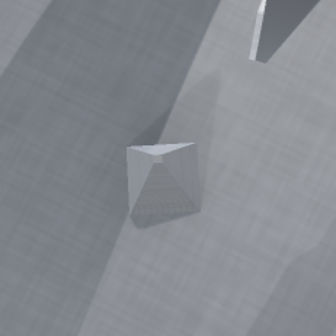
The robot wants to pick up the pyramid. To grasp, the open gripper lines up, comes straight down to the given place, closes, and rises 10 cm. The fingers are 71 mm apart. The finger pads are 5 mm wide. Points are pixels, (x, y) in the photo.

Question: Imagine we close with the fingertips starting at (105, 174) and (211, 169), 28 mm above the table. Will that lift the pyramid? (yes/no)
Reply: yes
